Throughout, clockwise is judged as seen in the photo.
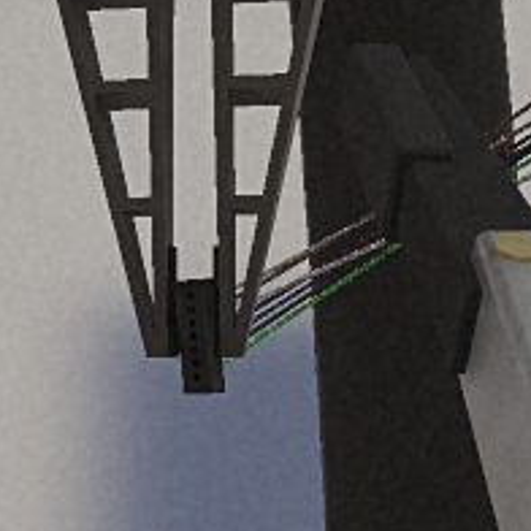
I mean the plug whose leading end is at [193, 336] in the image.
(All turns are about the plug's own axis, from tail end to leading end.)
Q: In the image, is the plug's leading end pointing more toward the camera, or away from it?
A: toward

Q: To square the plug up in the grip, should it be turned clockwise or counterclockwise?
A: clockwise
